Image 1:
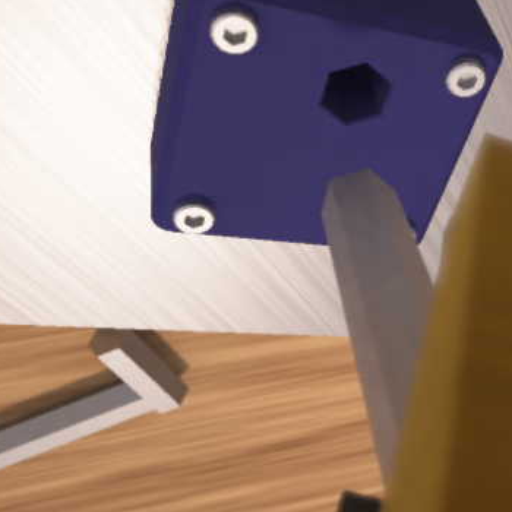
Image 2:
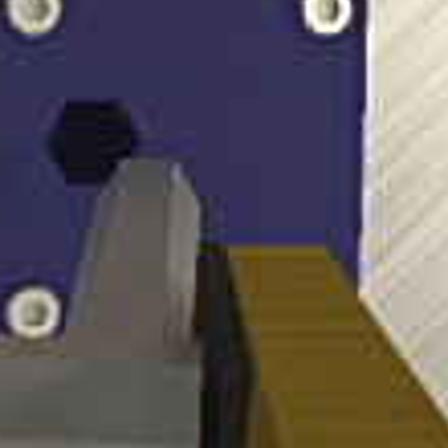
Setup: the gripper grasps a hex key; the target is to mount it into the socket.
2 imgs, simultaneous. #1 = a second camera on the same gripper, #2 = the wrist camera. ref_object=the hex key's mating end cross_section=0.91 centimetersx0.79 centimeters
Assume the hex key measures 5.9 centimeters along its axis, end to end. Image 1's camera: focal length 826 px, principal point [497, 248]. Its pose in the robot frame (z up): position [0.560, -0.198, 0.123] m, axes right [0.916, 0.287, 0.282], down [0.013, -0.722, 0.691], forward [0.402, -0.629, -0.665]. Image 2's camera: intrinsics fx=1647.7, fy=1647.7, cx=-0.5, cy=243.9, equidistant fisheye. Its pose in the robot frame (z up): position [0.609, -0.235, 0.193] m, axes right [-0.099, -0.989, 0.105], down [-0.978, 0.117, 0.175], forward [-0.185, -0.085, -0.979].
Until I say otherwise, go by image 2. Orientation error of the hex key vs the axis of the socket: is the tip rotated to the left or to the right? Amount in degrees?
Right, 13°
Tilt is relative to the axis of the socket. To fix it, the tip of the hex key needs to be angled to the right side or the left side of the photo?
It needs to be angled to the left side.
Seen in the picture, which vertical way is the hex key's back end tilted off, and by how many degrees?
Down, 5°
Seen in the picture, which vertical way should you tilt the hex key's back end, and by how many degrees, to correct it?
Up, 5°
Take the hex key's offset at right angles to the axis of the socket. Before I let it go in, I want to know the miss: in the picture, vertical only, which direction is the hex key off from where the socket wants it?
Down
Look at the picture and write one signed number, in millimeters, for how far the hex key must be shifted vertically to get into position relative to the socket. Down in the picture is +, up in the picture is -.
-2.9 mm
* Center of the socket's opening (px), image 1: [356, 94]
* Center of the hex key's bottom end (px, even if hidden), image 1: [357, 200]
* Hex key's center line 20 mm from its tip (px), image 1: [387, 293]
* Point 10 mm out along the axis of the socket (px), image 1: [370, 139]
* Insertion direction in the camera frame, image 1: [-0.28, -0.69, 0.67]
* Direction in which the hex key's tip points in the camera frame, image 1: [-0.28, -0.51, 0.81]
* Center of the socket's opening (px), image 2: [92, 141]
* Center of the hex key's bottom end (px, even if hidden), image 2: [148, 200]
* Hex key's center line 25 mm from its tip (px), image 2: [138, 277]
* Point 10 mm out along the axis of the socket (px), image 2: [109, 153]
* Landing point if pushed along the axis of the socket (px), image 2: [109, 170]
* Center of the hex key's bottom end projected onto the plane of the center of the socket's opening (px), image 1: [332, 101]
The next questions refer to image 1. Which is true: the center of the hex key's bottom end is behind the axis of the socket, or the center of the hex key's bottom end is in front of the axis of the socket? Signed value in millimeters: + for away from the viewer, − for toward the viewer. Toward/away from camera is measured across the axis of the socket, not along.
0.1
